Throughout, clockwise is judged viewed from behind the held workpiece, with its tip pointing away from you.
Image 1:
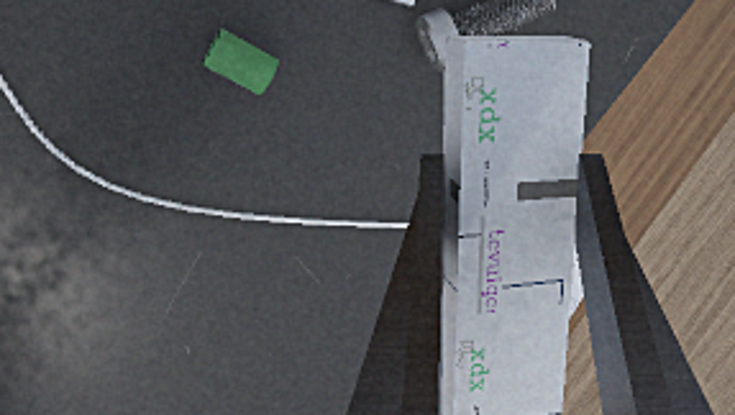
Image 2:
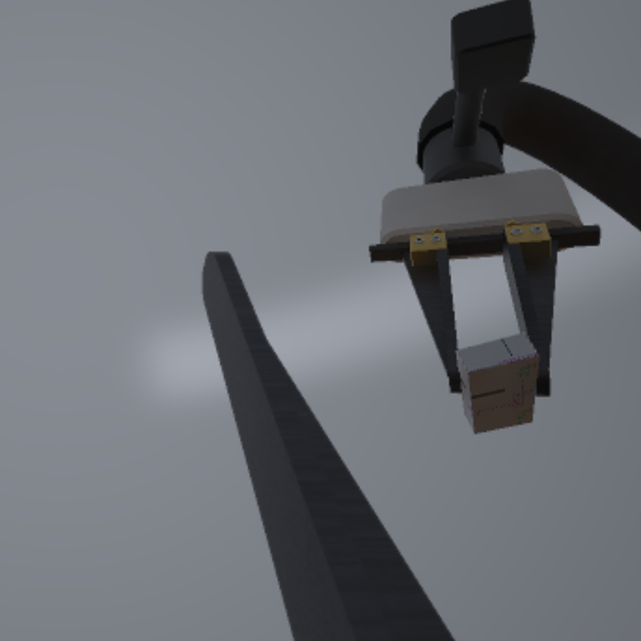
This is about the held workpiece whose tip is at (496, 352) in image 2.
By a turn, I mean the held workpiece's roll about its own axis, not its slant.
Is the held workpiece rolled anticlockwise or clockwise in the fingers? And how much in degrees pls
clockwise, 18 degrees
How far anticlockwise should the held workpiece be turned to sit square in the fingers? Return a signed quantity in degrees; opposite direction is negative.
18
